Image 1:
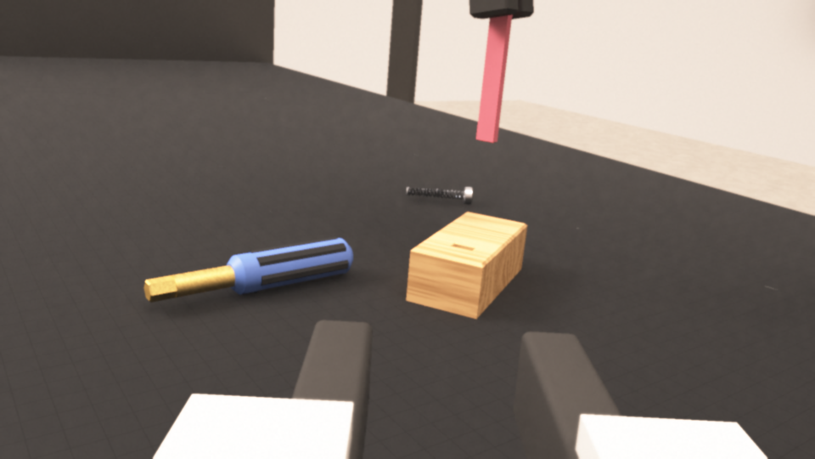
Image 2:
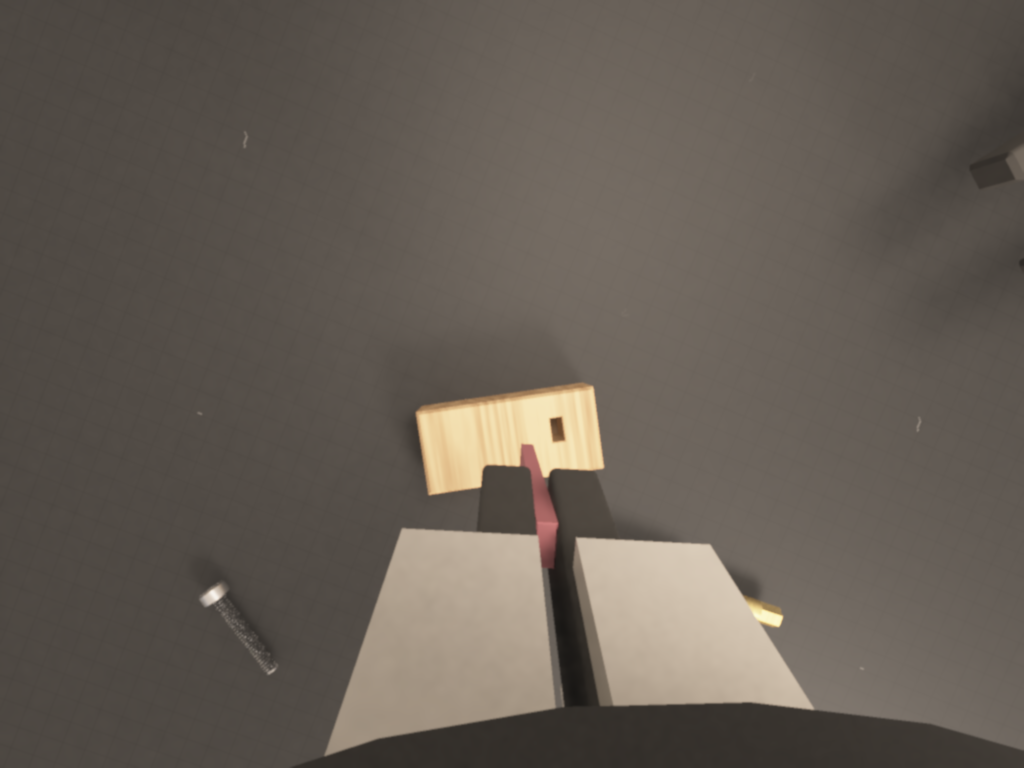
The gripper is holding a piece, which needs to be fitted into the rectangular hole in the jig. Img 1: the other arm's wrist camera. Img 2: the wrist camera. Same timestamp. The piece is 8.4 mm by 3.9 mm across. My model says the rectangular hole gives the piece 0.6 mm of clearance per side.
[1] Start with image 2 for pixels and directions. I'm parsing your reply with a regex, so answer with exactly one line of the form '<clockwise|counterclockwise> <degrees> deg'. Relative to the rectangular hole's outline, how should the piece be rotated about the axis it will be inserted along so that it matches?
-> counterclockwise 11.5 deg

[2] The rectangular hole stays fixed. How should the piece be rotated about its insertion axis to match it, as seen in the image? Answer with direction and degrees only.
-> counterclockwise 11.5 degrees

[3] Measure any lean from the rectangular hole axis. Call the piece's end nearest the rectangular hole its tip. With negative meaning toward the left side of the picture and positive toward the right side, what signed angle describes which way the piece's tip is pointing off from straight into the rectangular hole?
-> +1.7°

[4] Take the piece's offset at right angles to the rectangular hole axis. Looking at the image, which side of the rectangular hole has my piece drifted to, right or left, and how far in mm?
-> Left, 15 mm

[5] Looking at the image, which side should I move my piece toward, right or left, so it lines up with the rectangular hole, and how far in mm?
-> Right, 15 mm

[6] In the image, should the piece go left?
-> No

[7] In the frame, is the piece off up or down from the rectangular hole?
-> down

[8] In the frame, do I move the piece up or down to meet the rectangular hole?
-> up
